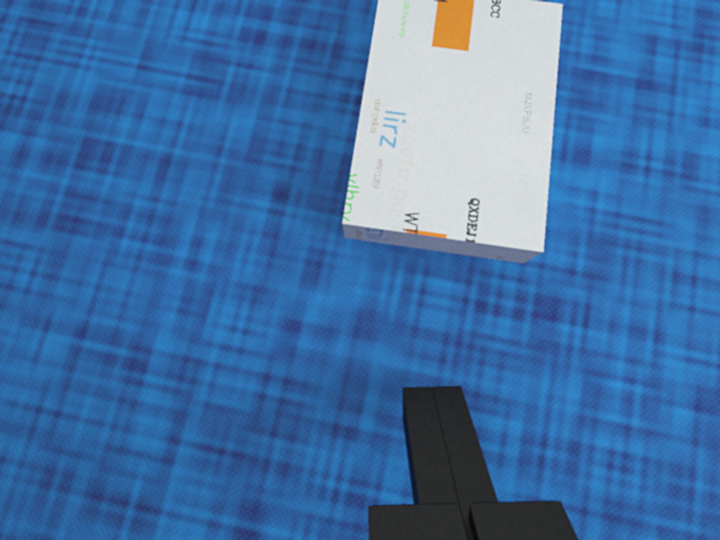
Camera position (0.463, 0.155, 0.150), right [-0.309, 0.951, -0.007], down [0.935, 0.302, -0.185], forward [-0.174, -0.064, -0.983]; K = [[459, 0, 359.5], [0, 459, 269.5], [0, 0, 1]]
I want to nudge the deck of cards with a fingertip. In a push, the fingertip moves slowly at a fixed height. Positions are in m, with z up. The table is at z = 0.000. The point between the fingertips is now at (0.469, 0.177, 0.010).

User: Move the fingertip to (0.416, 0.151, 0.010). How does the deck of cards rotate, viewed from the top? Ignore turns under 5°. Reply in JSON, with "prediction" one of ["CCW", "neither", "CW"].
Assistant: {"prediction": "CW"}
